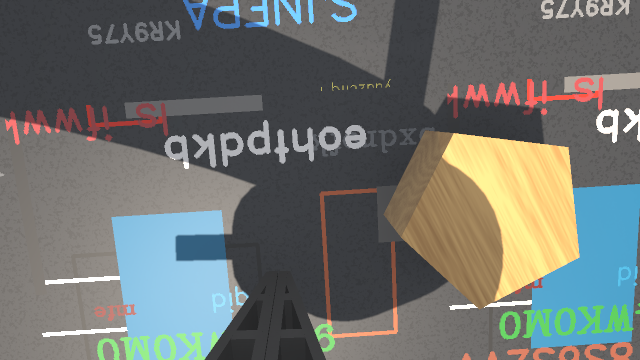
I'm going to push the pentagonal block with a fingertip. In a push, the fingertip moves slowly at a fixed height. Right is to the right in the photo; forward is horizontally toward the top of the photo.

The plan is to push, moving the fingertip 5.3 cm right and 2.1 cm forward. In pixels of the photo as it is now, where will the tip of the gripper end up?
(432, 226)

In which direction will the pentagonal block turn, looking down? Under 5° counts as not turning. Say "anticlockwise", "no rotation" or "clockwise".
no rotation

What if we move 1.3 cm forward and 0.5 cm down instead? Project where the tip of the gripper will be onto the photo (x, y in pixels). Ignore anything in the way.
(279, 245)

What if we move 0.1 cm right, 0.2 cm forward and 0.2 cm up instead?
(281, 281)
